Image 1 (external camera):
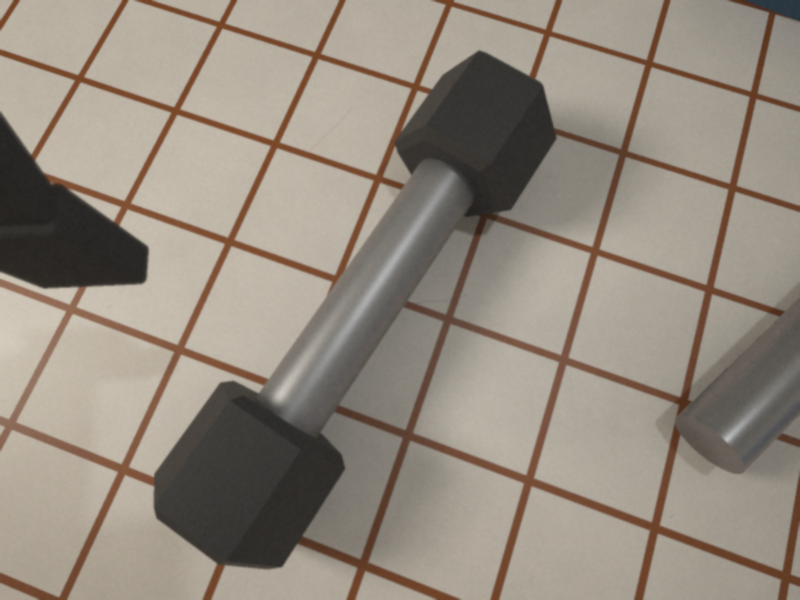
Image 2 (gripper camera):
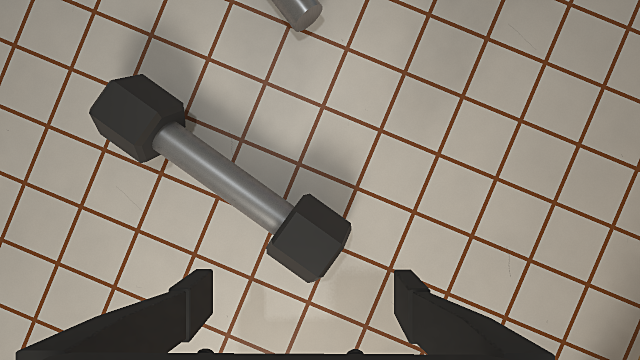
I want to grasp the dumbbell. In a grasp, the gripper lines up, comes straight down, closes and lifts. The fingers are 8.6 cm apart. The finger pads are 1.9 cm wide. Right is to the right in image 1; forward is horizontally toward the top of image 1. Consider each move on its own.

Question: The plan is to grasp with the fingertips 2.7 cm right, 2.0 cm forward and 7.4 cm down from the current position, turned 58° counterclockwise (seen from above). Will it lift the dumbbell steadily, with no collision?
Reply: No

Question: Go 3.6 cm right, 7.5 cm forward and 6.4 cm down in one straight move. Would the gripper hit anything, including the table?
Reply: Yes.

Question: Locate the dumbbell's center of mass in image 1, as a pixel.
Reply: (371, 292)

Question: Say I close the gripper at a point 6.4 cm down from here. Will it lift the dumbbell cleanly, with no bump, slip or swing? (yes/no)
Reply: no

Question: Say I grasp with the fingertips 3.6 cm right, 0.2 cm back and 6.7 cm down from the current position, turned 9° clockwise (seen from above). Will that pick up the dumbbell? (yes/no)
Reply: no

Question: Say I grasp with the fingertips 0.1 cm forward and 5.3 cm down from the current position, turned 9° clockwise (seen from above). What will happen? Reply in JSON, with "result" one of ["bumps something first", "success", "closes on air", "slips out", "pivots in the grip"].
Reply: {"result": "slips out"}

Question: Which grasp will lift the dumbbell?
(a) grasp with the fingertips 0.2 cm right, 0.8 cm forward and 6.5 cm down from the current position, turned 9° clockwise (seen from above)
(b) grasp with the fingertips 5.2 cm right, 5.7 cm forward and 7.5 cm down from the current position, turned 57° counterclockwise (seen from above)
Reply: (b)
